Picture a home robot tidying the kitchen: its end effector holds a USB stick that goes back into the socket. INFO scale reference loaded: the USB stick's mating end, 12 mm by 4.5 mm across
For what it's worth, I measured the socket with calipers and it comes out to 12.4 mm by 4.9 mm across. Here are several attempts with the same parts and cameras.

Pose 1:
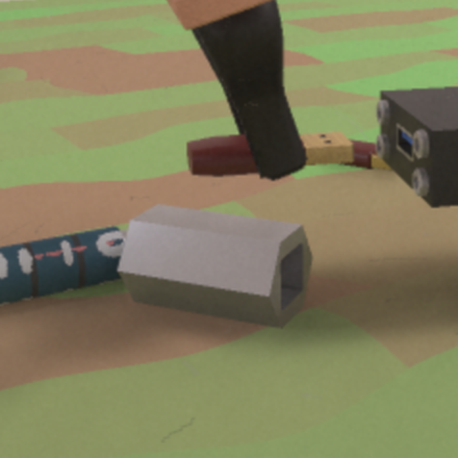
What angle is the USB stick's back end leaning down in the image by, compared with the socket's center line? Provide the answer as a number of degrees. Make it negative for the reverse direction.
0
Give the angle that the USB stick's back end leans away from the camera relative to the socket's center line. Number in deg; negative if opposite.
0
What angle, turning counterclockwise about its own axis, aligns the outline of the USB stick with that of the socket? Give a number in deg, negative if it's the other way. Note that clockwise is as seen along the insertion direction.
0
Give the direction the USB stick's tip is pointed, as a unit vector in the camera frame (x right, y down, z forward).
[0.96, -0.05, 0.27]

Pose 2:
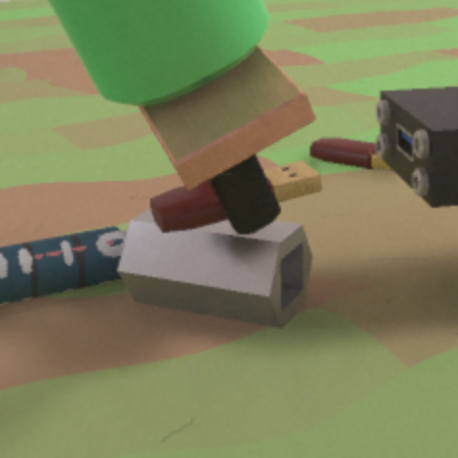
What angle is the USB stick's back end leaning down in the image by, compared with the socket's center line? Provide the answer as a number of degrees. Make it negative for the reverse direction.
9
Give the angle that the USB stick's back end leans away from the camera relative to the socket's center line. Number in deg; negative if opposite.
-6
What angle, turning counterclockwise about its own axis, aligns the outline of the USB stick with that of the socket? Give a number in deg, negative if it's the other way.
0
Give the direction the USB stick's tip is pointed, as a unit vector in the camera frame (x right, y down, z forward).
[0.90, -0.20, 0.38]

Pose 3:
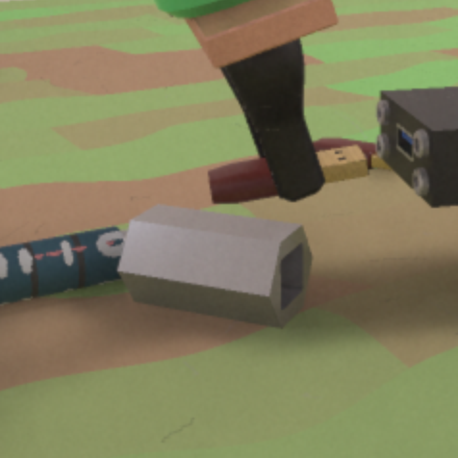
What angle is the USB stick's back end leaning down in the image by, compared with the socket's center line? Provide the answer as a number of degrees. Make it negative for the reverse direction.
6
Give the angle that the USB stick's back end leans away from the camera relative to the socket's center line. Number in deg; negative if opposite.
7
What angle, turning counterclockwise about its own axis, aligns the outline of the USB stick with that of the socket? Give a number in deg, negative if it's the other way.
1
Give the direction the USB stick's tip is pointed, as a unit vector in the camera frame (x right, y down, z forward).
[0.97, -0.16, 0.16]

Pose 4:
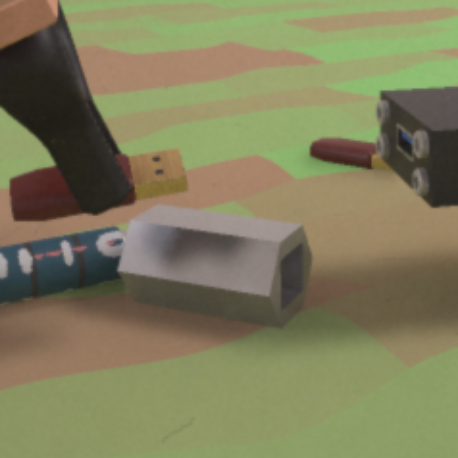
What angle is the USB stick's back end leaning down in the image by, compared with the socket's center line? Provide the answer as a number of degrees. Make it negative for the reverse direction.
6
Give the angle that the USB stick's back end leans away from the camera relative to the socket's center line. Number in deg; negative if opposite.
1
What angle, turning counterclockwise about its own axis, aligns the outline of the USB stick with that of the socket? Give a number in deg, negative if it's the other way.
17
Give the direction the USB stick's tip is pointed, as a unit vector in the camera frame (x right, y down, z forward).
[0.95, -0.15, 0.26]

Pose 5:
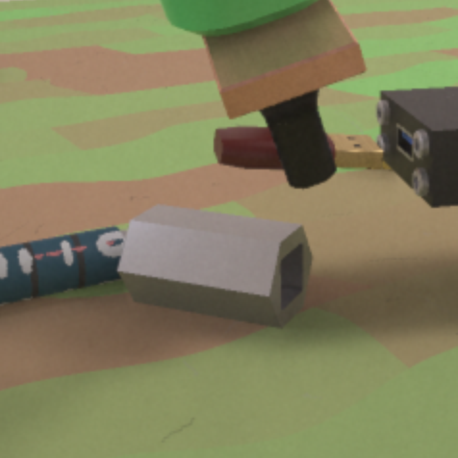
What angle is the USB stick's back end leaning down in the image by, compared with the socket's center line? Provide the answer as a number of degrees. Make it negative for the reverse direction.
-6
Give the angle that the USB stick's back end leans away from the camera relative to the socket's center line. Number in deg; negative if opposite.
-3
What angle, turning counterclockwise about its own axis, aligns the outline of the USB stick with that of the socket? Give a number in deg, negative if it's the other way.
4
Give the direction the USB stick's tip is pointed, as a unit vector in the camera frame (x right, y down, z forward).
[0.95, 0.06, 0.30]

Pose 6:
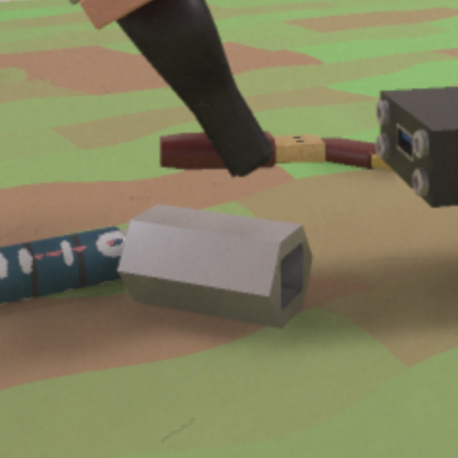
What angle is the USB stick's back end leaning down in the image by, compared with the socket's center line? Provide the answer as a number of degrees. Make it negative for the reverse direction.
-3
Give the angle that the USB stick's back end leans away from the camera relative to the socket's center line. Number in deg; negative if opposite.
2
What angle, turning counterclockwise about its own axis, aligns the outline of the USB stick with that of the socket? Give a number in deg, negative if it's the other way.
-5
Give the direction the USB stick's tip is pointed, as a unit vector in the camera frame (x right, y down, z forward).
[0.97, 0.00, 0.22]

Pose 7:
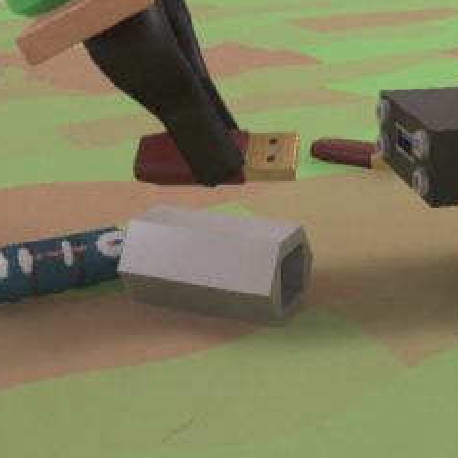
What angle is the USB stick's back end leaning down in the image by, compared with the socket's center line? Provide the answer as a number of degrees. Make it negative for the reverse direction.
-4
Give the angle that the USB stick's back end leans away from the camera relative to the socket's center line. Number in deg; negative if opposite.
20
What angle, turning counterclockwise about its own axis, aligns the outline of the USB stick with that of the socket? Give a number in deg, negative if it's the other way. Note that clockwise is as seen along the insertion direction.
31
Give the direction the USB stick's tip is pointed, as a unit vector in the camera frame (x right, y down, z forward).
[1.00, -0.02, -0.08]

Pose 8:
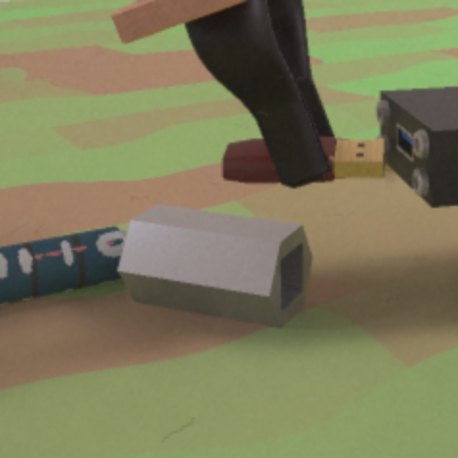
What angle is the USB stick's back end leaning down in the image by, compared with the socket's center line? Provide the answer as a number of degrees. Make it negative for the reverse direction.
-3
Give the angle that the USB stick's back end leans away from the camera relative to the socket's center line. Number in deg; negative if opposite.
19
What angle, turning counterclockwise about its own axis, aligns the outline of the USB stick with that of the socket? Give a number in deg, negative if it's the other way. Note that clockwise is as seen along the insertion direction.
10
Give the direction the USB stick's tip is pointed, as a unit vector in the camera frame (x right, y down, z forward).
[1.00, -0.03, -0.06]
